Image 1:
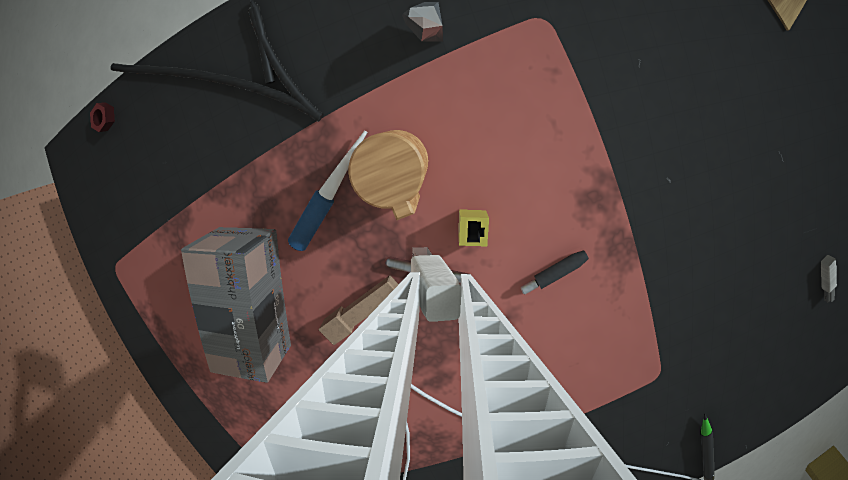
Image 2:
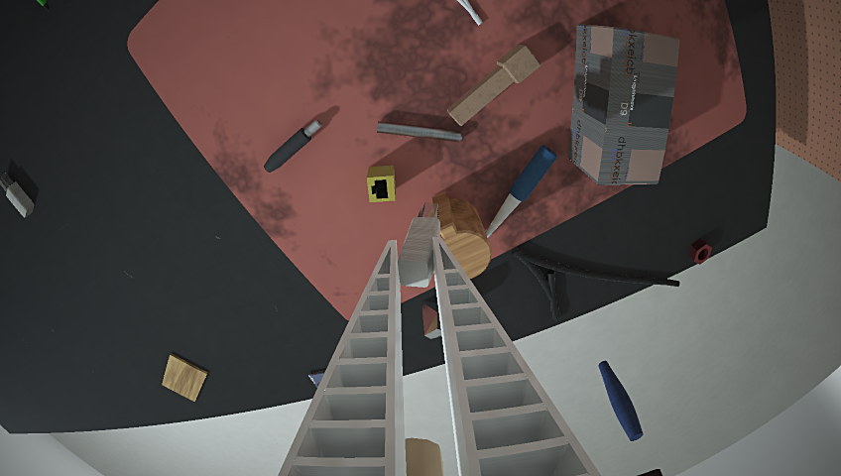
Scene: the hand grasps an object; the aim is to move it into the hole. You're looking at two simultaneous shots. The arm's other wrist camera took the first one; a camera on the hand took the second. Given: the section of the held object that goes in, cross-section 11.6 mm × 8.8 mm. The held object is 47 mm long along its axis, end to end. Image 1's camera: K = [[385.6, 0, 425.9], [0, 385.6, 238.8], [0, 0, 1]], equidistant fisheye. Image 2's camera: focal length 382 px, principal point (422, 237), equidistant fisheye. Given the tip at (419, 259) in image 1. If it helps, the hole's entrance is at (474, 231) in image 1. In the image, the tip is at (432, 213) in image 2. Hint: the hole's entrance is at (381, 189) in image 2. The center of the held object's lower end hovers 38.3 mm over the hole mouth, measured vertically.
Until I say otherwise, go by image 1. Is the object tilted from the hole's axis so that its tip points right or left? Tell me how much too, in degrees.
Left, 14°
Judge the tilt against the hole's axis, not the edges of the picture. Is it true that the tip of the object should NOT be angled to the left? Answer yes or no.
yes
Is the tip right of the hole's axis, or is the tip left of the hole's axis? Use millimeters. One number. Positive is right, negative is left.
-27
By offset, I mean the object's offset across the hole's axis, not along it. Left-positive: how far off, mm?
27 mm
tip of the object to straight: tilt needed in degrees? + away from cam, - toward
-2°
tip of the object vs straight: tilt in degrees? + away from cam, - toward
+2°
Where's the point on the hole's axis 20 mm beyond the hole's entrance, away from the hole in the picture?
(476, 243)
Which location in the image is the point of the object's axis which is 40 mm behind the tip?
(439, 295)
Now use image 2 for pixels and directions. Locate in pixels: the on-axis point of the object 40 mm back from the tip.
(416, 263)
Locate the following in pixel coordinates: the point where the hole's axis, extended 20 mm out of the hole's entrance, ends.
(379, 204)
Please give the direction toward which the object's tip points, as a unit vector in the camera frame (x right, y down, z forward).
[0.18, -0.56, 0.81]
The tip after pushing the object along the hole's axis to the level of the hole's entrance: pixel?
(426, 182)
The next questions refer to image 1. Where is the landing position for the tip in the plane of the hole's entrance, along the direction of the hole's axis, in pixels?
(424, 234)
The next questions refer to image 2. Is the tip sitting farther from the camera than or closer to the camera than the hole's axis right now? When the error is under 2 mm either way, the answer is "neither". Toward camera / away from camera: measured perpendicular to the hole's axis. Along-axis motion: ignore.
Closer
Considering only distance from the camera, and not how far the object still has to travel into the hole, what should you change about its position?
Move it farther from the camera
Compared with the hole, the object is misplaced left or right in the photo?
Right
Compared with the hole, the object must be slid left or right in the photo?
Left
